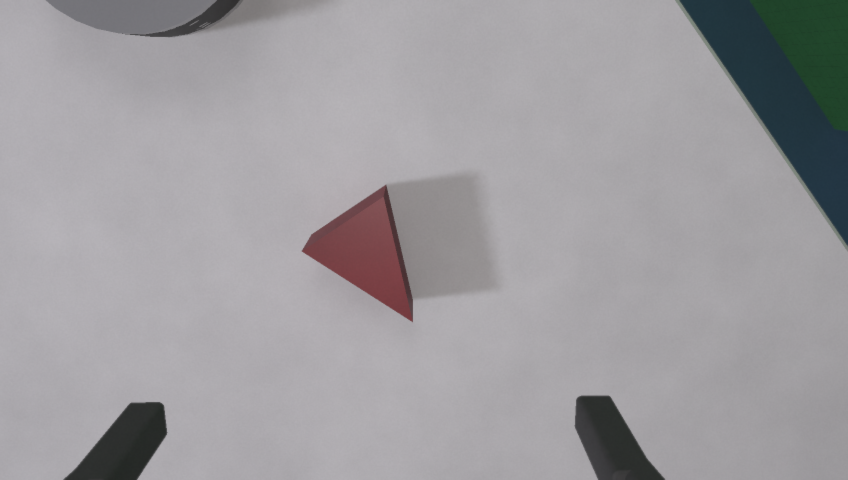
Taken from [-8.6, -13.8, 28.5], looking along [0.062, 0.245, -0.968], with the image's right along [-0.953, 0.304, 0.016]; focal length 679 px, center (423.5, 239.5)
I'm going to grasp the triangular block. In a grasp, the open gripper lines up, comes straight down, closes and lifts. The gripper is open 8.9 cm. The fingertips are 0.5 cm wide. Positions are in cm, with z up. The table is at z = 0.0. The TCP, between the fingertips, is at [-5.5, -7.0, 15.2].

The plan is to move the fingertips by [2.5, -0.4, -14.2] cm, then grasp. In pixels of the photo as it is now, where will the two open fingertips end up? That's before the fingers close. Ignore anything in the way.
[225, 255] and [437, 252]

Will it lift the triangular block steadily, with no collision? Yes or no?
Yes
